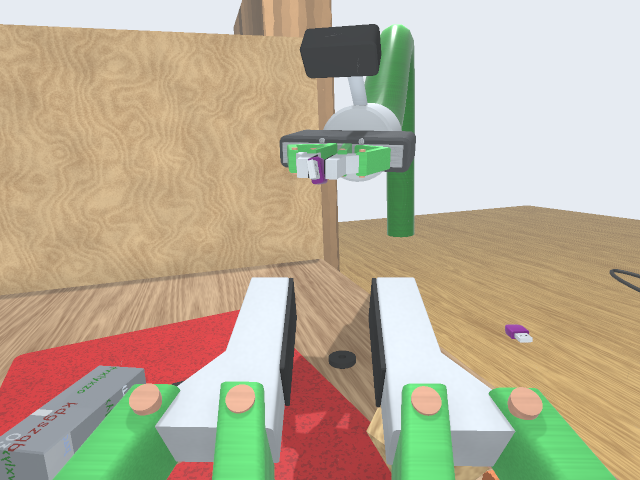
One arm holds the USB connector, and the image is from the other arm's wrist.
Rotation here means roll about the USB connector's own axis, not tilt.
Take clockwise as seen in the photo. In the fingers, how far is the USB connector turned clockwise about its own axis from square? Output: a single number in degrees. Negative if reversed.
-14

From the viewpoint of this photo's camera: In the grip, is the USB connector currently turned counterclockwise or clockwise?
Counterclockwise

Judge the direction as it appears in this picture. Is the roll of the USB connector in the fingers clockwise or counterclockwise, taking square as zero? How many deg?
Counterclockwise, 14°

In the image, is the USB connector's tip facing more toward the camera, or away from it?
Toward
